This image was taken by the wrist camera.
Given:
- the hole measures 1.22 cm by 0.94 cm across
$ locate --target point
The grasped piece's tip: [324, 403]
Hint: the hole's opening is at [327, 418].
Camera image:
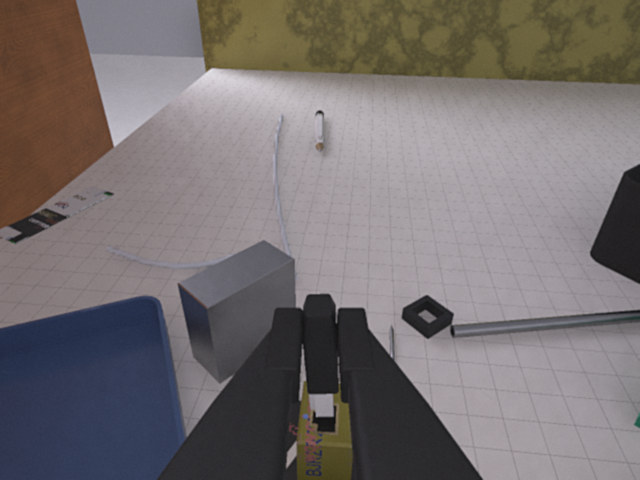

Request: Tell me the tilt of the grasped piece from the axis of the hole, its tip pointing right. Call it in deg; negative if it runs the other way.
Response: +3

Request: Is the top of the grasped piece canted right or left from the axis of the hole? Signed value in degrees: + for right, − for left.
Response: -3

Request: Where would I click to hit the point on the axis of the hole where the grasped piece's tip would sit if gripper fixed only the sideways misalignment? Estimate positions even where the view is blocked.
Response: [327, 403]

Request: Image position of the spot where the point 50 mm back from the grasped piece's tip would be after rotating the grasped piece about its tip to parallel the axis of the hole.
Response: [327, 308]

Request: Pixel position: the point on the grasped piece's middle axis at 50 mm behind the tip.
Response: [318, 305]

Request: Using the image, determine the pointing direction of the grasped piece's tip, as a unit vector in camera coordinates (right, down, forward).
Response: [0.05, 0.84, 0.54]

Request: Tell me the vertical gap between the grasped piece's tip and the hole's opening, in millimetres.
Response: 10 mm

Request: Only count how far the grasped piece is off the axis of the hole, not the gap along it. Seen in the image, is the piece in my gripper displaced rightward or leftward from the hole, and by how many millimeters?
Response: Leftward, 1 mm

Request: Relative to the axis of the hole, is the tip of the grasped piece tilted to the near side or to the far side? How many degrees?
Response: Near side, 1°
